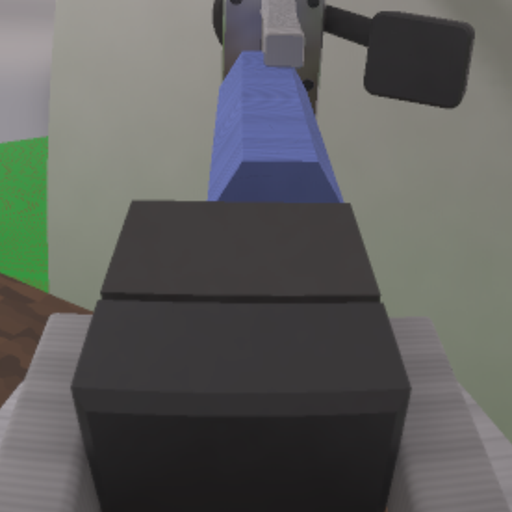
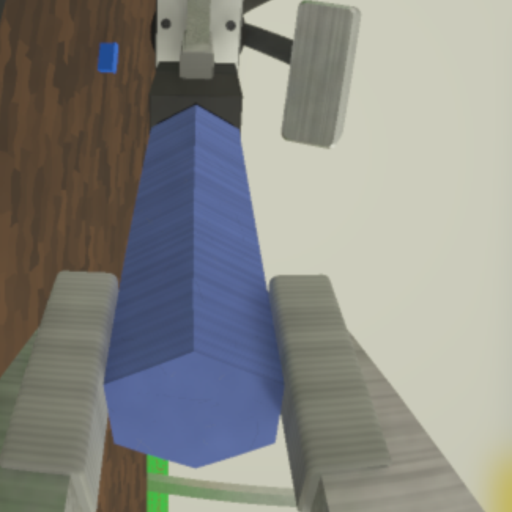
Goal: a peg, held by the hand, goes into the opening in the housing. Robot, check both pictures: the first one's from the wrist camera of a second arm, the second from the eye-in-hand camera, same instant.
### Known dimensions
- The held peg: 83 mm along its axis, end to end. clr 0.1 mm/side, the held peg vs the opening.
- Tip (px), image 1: [278, 219]
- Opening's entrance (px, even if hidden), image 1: [240, 282]
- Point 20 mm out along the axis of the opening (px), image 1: [241, 219]
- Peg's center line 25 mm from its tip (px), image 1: [271, 164]
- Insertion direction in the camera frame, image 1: [0.11, 0.39, -0.91]
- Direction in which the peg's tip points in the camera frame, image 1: [0.12, 0.39, -0.91]
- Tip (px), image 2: [194, 151]
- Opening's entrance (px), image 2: [194, 144]
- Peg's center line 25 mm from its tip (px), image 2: [193, 199]
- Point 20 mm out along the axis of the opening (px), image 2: [194, 174]
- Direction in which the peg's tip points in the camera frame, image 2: [-0.10, -0.41, 0.91]
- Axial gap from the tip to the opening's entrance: 20.2 mm
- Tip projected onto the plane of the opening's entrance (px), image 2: [195, 123]
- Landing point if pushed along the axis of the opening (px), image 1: [284, 282]
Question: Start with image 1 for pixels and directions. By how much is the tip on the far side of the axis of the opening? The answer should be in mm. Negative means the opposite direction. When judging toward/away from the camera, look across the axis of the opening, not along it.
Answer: 0.4
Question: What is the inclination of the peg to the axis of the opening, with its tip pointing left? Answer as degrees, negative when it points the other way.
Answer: -1
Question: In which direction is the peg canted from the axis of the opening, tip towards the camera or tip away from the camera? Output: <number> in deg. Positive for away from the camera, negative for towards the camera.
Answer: 0
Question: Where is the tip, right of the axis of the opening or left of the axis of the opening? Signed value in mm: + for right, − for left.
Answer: 6.6
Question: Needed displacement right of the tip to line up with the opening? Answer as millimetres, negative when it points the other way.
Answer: -6.6
